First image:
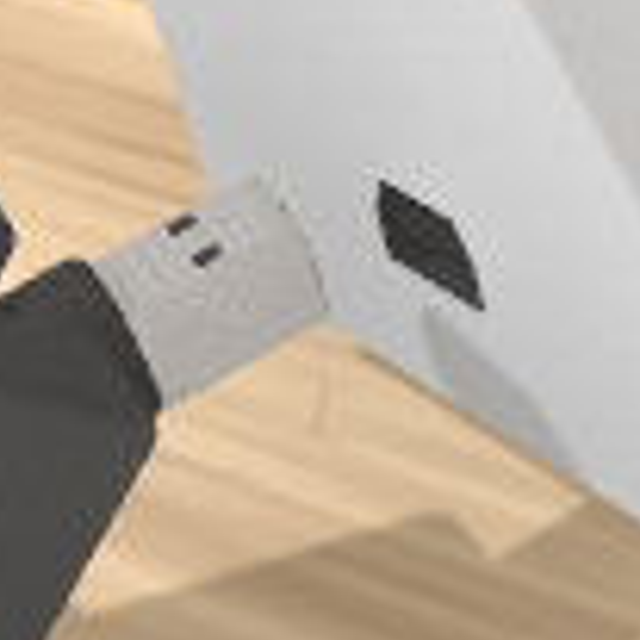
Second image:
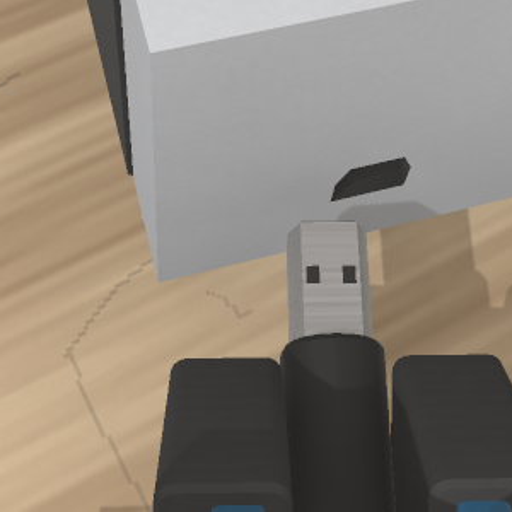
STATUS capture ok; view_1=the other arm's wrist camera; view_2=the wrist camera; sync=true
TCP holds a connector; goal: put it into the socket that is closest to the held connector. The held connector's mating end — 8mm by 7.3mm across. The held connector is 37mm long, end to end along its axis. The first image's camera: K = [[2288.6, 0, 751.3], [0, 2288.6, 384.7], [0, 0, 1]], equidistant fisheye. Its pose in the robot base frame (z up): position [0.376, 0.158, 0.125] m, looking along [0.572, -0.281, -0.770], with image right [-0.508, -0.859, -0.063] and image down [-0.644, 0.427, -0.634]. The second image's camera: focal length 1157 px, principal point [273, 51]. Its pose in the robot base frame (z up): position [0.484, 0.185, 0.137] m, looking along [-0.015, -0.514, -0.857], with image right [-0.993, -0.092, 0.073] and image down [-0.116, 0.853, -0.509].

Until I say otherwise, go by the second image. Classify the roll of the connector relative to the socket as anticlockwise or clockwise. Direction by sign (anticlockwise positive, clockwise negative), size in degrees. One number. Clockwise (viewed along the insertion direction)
+3
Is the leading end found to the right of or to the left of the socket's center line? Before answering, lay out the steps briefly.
Leading end at [326, 233], socket at [372, 178]
Gap along the axis ≈ 5.0 mm
Pushed straight in, it lands at [312, 189]
Its miss has a component of 60.4 px to the left
Scale that way ≈ 9.51 px/mm
Offset = 60.4 / 9.51 = 6.4 mm
Answer: Left
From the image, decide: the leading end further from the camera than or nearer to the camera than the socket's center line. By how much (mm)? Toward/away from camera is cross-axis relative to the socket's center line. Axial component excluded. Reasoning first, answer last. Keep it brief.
The second image: leading end at [326, 233], socket at [372, 178]
The first image: leading end at [289, 238], socket at [426, 243]
Let g be the gap along the axis, d the offset away from the second image's camera, and s the offset to the right in the second image
s ≈ -6.3 mm
In the second image it looks 3.8 mm out along the axis: 0.93 g + 0.36 d + 0.01 s = 3.8
In the first image it looks -5.8 mm across the axis (down is positive): 0.8 d + 0.6 s = -5.8
Solving: g = 5.1 mm, d = -2.5 mm
Answer: Nearer, 2.5 mm
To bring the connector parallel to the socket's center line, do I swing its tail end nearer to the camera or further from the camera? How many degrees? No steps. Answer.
Further, 4°
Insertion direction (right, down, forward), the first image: [0.62, -0.63, 0.47]
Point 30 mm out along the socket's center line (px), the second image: [471, 463]
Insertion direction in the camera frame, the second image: [-0.27, -0.84, 0.47]
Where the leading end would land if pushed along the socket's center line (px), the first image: [347, 189]
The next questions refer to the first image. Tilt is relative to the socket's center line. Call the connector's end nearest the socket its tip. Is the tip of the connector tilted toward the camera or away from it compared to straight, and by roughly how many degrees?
Toward the camera, 9°
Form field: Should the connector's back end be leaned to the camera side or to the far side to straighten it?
The back end should be leaned 9° to the camera side.
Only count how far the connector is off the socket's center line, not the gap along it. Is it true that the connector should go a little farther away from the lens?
No
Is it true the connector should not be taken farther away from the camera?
Yes
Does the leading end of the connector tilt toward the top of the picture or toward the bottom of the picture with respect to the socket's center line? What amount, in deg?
Down, 12°
